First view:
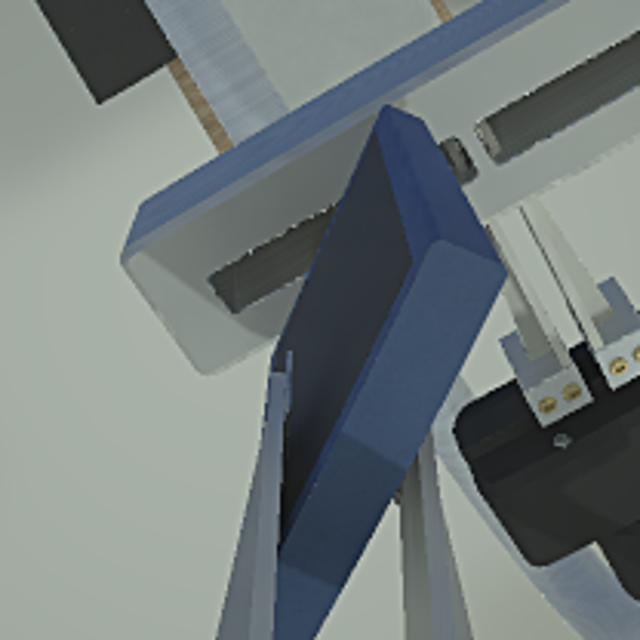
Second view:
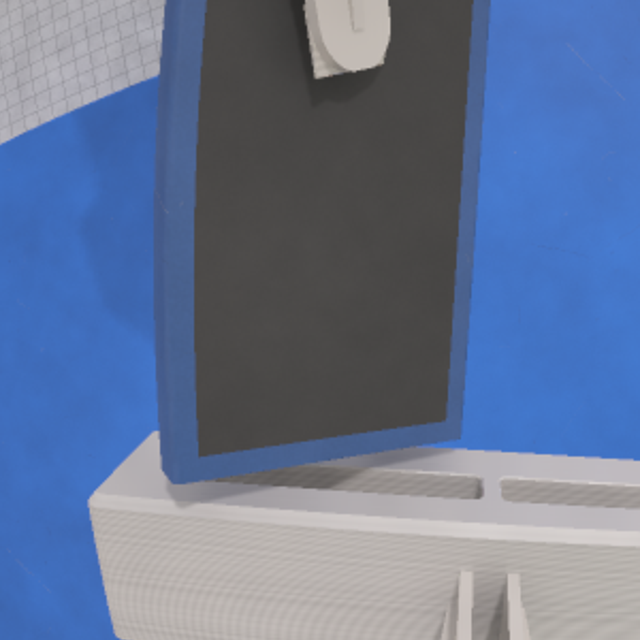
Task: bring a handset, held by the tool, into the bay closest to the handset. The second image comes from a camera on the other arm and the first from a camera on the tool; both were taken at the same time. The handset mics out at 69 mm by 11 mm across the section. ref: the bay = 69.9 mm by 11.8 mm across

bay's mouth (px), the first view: (341, 227)
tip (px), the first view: (345, 245)
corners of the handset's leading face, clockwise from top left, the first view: (383, 102), (427, 121), (310, 377), (268, 361)
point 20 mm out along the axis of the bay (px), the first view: (347, 257)
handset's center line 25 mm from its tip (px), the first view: (348, 279)
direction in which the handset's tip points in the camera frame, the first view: [0.07, -0.32, 0.94]
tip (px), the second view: (320, 452)
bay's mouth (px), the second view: (325, 476)
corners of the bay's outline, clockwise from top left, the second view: (187, 455), (481, 475), (482, 499), (170, 477)
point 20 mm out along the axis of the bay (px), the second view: (324, 391)
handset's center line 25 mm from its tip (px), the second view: (322, 338)
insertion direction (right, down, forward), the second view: [-0.06, 0.91, 0.40]
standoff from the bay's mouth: 6.8 mm
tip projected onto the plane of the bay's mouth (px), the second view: (321, 480)
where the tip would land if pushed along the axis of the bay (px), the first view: (344, 235)
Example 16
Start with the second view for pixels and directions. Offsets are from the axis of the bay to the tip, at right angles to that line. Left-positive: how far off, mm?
0.9 mm
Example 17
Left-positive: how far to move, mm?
-0.9 mm
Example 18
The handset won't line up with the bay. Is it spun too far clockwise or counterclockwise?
It's spun 36° too far counterclockwise.
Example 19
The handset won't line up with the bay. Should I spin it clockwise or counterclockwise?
Spin it 36° clockwise.
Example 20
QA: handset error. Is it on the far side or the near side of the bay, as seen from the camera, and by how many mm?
Near side, 1.9 mm
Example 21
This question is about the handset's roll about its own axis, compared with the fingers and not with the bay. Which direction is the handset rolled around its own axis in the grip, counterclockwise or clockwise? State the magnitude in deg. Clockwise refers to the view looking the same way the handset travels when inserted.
20 degrees clockwise
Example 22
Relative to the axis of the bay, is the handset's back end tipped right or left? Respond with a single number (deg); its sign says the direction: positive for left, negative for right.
-1
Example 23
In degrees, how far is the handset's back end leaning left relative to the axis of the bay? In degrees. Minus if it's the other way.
-1
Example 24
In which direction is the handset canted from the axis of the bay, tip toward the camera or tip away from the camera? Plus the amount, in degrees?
5 degrees toward
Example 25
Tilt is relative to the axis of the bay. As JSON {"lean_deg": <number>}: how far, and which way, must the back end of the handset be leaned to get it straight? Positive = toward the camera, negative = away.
{"lean_deg": 5}
